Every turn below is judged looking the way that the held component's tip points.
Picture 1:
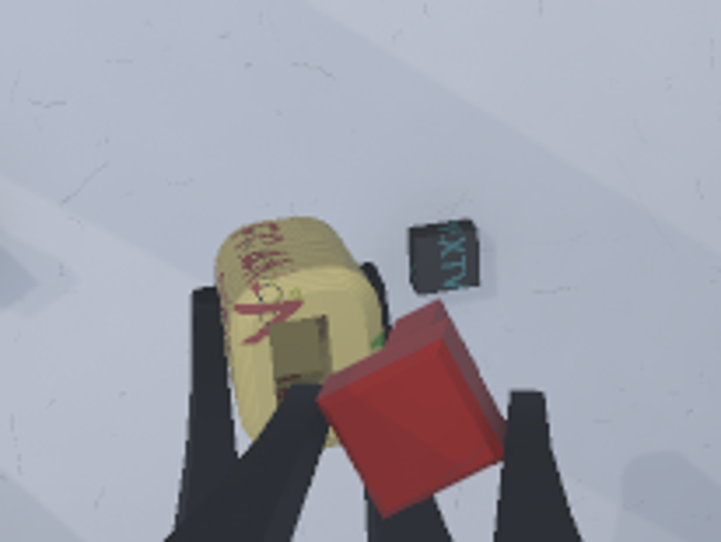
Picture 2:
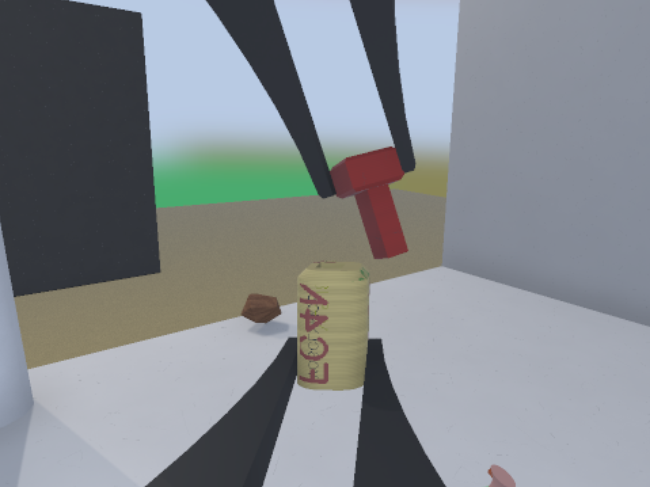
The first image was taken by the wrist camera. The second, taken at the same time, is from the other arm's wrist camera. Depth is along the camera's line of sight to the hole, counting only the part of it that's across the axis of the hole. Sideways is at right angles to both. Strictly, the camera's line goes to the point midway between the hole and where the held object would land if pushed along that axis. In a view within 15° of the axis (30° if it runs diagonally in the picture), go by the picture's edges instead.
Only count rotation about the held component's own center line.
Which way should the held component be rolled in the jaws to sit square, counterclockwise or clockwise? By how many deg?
Clockwise, 29°

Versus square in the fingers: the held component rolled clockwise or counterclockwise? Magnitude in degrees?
Counterclockwise, 29°
